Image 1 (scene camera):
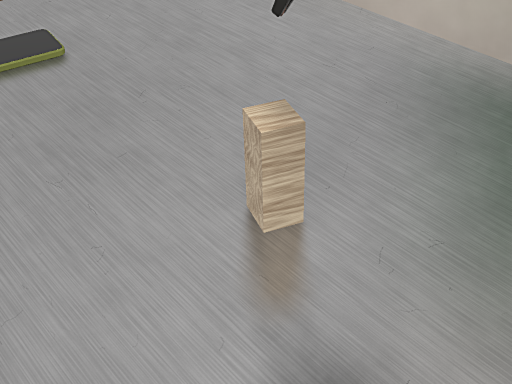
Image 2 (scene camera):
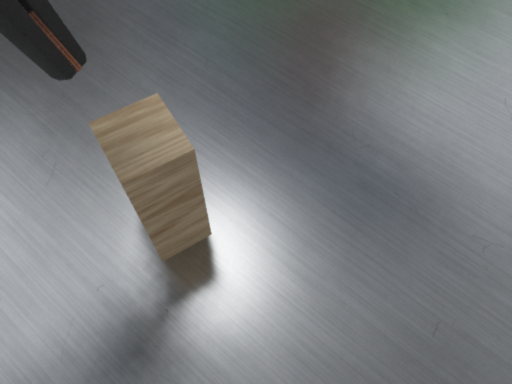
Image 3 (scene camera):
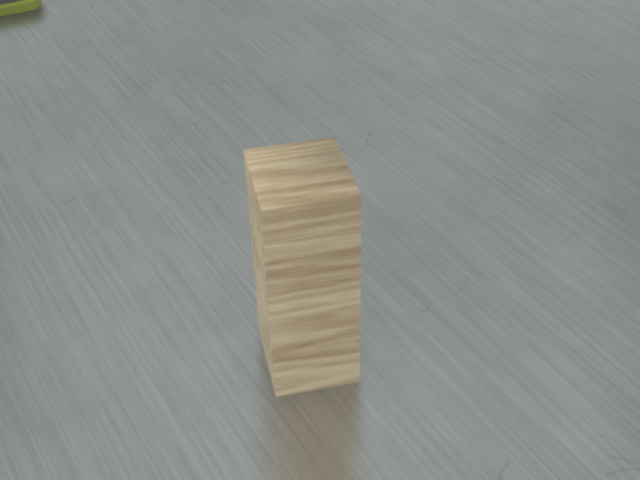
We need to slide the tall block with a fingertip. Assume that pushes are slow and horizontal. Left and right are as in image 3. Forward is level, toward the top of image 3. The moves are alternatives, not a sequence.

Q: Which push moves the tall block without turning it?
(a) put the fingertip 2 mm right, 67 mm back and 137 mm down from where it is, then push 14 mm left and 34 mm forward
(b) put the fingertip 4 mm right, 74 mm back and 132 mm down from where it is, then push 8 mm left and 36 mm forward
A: (b)

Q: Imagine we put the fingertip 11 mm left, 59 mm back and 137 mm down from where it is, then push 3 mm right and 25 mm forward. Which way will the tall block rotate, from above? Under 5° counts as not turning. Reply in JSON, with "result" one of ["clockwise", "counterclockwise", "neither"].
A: {"result": "neither"}

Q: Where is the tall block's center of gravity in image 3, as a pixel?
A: [304, 271]

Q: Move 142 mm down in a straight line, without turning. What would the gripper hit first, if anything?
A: The tall block

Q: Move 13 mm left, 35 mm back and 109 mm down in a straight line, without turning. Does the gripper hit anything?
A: Yes

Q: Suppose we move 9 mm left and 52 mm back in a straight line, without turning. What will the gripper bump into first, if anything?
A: Nothing
